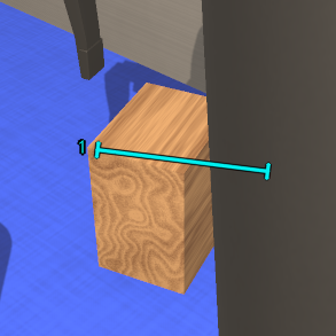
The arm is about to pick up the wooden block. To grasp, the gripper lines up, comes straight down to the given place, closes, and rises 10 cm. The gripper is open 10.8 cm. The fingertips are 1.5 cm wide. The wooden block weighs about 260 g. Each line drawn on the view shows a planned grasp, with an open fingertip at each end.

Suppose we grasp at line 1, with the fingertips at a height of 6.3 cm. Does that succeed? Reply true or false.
true
